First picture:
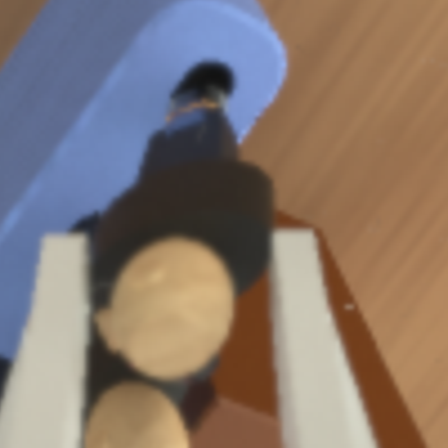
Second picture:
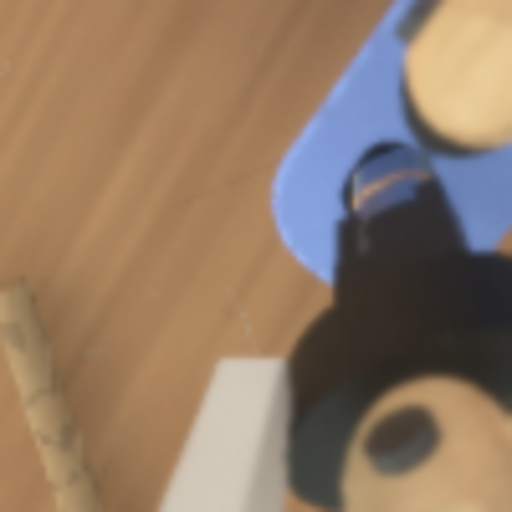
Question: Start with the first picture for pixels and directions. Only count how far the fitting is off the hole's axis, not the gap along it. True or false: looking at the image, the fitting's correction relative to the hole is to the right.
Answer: True
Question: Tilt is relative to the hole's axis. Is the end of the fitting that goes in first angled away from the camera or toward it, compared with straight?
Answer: away
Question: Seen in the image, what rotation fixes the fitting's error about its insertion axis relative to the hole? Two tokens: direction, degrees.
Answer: anticlockwise 30
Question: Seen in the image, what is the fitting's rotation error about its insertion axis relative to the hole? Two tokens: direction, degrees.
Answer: clockwise 30
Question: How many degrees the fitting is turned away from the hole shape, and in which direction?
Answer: 30° clockwise
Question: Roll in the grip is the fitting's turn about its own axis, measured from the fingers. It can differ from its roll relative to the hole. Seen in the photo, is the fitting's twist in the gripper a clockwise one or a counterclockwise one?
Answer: It's a counterclockwise twist.
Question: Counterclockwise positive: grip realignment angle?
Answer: -25°
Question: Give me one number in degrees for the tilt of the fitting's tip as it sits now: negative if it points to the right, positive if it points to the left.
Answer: -11°
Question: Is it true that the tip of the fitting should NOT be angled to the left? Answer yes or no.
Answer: no
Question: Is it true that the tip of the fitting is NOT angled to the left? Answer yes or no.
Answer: yes
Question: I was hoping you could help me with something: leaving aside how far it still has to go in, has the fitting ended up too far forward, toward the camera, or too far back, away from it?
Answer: back
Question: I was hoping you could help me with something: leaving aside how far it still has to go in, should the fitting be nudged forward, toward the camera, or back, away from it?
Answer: forward
